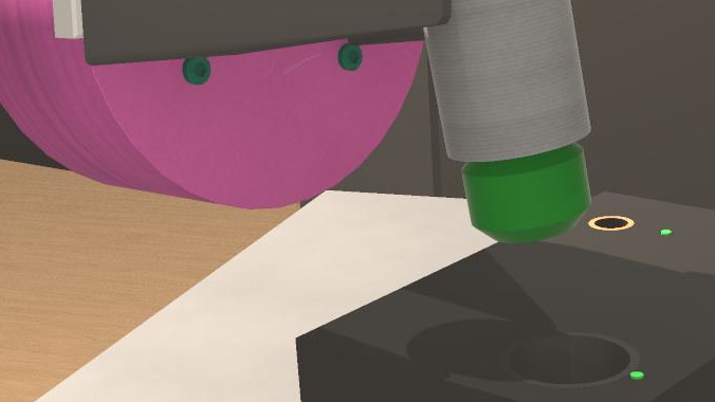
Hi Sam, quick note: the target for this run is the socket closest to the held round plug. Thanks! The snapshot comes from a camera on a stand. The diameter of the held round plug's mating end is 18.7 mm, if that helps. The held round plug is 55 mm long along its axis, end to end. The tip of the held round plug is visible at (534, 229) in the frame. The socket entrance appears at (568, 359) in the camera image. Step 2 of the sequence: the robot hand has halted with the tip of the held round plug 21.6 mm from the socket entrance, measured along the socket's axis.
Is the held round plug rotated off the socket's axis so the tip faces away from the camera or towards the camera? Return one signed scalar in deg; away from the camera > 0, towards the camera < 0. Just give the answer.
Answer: -3
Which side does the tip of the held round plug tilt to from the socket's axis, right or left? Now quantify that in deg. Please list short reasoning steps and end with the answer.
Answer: Tip at (534, 229)
30 mm back along its center line: (500, 36)
If it were straight, that would be at (529, 35)
The difference has a component of 29.7 px left
At about 6.8 px/mm, that's 29.7 / 6.8 = 4.4 mm
Its top leans asin(4.4 / 30) = 8° that way, so its tip points right
Final answer: Right, 8°
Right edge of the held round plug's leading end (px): (576, 222)
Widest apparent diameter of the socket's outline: 123 px
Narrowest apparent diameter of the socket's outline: 49 px
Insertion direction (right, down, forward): [0.05, 0.93, 0.36]
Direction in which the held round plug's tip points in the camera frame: [0.19, 0.93, 0.30]
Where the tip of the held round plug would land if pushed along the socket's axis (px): (537, 358)
